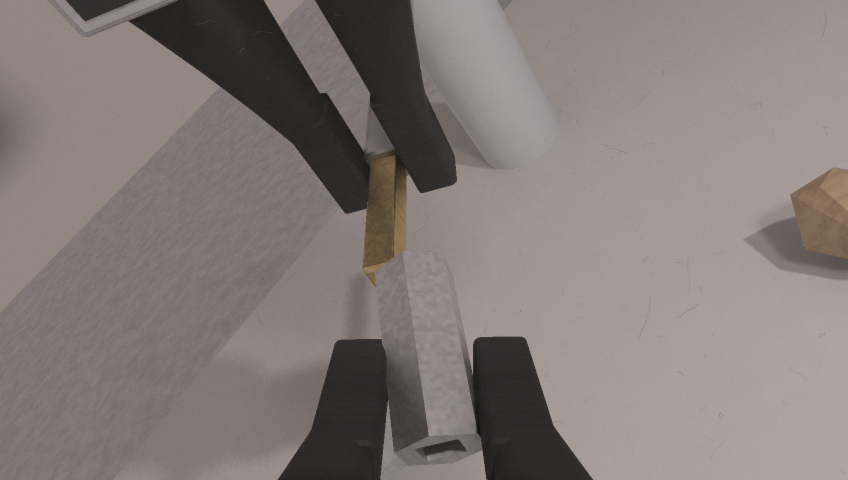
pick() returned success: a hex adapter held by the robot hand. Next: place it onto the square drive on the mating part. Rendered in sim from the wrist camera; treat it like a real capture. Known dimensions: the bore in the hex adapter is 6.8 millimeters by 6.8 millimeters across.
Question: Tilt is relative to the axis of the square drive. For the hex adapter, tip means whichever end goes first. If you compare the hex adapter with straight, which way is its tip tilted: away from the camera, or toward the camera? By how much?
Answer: Toward the camera, 4 degrees
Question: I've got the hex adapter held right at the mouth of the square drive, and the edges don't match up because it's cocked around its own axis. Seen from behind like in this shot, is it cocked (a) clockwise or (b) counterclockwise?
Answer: a
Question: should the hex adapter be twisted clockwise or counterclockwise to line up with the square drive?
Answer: counterclockwise
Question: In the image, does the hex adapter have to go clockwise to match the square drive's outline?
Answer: No.
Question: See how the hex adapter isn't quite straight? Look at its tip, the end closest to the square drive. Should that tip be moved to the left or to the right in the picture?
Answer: Right
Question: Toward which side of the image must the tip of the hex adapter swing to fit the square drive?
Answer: Right
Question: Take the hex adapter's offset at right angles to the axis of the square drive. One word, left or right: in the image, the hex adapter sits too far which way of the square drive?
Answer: right
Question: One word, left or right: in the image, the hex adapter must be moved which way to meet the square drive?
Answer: left
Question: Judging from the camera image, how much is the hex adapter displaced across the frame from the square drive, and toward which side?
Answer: 5.5 mm toward the right
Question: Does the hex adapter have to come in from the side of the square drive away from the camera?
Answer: No
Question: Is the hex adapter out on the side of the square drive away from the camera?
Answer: No
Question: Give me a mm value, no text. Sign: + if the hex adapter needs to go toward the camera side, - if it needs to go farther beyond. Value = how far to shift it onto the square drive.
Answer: -3.6
